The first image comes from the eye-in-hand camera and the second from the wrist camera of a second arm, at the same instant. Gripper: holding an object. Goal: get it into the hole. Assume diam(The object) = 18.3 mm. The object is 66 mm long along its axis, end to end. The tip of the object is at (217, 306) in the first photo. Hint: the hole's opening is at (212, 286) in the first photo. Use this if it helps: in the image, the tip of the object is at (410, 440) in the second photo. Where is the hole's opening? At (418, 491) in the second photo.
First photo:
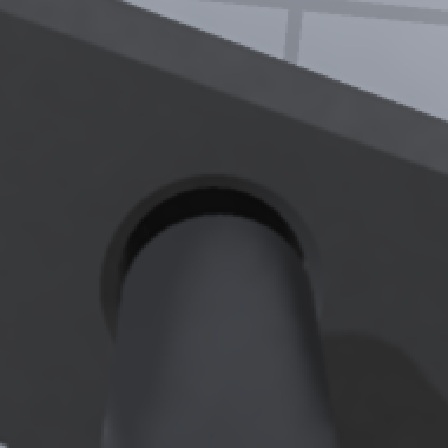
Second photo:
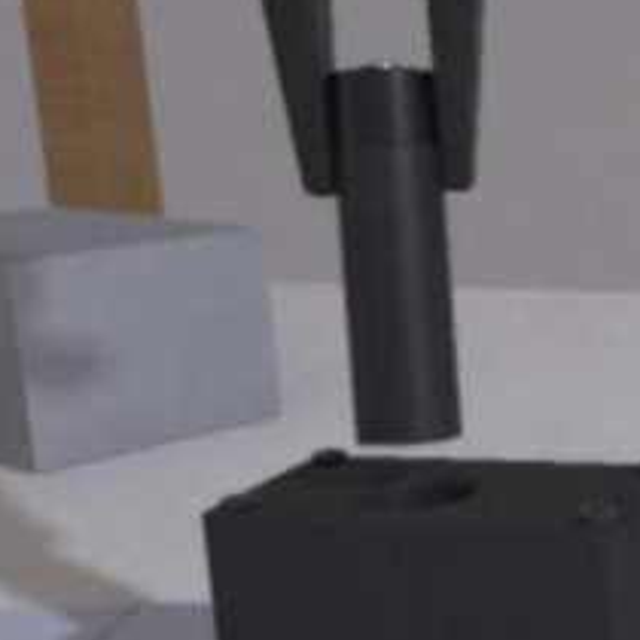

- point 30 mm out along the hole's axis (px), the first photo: (212, 386)
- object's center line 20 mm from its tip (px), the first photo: (219, 408)
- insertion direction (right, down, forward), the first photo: [-0.05, 0.00, 1.00]
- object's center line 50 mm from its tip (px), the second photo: (388, 158)
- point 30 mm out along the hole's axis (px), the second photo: (403, 328)
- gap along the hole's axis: 9.7 mm
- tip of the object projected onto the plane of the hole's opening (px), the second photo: (414, 493)
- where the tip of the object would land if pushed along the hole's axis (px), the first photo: (217, 278)
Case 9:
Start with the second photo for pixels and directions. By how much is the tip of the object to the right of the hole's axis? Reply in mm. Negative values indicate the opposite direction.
-0.6
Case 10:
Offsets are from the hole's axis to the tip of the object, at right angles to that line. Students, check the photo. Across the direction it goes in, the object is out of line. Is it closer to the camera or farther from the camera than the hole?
Closer
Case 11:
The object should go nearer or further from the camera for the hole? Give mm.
Further, 0.7 mm.
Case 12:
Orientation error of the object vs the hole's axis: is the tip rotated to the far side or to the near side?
near side
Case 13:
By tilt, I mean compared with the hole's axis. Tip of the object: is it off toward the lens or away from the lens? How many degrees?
Toward the lens, 8°
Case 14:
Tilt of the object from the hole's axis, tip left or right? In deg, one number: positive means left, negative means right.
1
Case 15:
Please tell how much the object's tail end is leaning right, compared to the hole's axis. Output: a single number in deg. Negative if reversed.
1
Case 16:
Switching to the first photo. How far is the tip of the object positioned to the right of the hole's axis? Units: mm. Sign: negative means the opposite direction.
0.5
